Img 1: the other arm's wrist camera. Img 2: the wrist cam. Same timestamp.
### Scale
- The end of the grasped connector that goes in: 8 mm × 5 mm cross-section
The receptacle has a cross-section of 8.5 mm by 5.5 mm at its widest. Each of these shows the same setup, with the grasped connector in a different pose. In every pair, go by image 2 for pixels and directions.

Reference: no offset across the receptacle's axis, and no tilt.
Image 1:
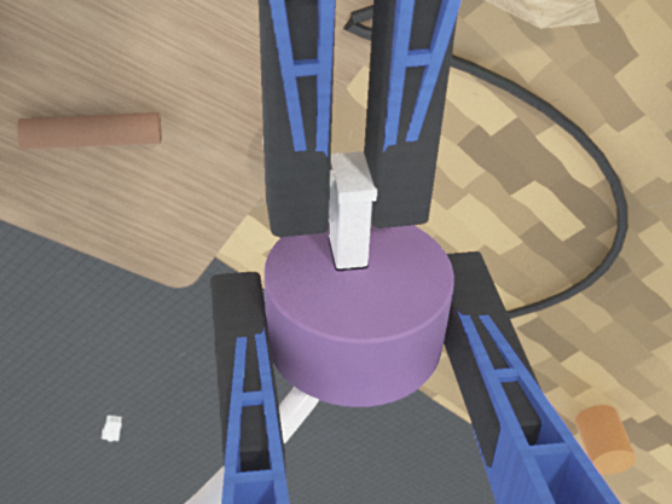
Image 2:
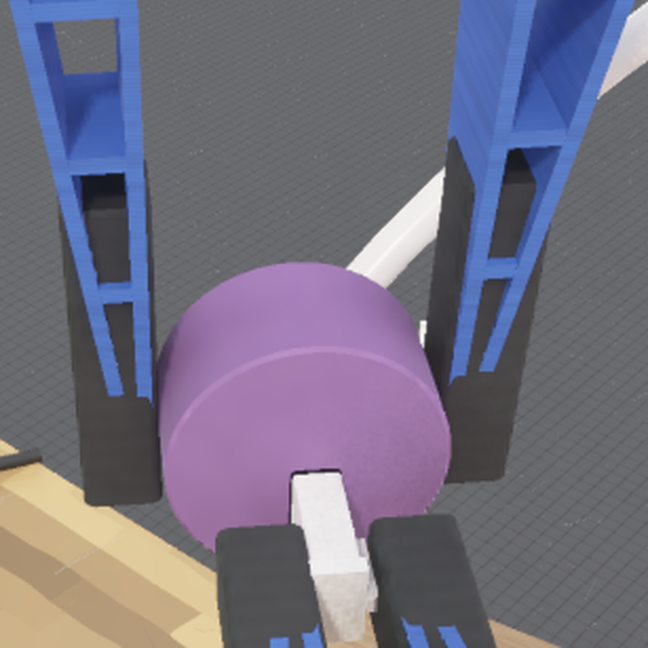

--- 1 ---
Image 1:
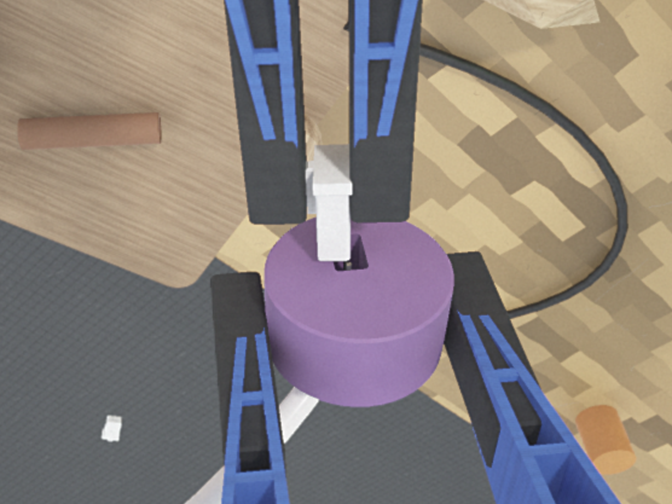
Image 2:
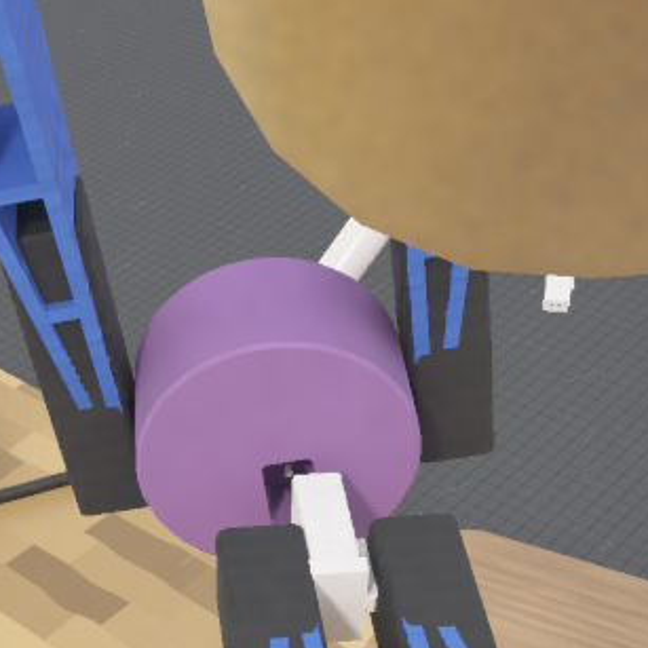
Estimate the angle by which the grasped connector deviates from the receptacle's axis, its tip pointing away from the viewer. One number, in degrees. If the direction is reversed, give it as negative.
0.0
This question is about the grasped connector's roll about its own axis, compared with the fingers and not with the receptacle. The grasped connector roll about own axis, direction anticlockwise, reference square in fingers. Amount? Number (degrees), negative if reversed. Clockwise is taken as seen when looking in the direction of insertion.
0.0
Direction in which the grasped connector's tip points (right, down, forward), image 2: [-0.06, -0.68, 0.73]

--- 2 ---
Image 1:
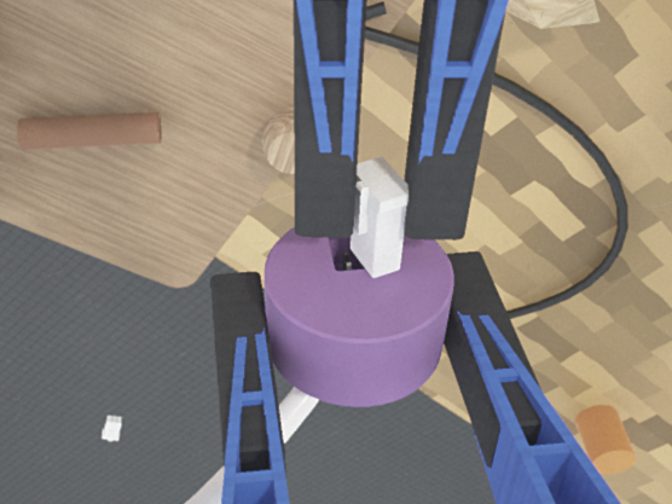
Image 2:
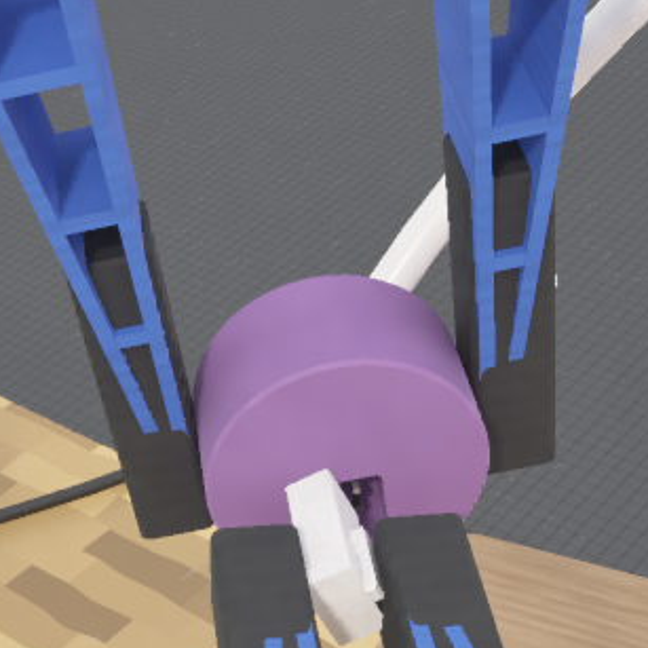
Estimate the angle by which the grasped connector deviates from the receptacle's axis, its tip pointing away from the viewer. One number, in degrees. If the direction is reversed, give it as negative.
0.0
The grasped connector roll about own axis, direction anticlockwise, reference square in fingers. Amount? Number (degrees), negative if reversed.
+27.2
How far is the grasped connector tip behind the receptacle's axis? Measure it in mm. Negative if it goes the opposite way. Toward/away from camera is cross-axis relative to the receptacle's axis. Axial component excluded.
-3
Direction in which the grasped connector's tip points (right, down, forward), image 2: [-0.06, -0.68, 0.73]
